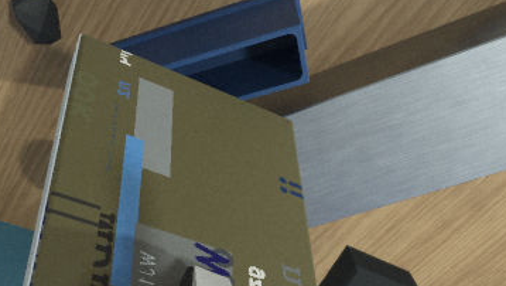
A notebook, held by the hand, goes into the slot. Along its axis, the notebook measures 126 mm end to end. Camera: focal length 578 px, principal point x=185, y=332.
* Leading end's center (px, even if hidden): x=186, y=97
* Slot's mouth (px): x=187, y=88
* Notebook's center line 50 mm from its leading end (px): x=184, y=188
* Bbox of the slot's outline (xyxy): [77, 31, 303, 137]
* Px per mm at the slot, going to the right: 2.6
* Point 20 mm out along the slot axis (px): x=183, y=108
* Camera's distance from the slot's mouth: 24.4 cm
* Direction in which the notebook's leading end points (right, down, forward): [0.01, -0.83, 0.56]
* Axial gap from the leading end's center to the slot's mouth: 0.9 cm
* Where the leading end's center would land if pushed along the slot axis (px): x=187, y=88
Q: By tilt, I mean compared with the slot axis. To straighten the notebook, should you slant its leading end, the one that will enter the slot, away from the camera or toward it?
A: away
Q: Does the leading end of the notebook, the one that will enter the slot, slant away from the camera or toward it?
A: toward
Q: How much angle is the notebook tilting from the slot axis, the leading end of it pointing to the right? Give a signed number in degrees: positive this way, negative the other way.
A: -7
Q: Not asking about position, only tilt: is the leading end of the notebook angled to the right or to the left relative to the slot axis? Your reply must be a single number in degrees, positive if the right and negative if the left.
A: -7
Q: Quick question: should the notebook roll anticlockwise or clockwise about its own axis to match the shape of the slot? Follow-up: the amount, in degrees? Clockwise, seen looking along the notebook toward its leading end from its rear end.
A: Anticlockwise, 42°
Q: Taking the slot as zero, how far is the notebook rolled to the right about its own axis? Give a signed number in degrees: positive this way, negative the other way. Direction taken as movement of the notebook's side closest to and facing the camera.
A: 42
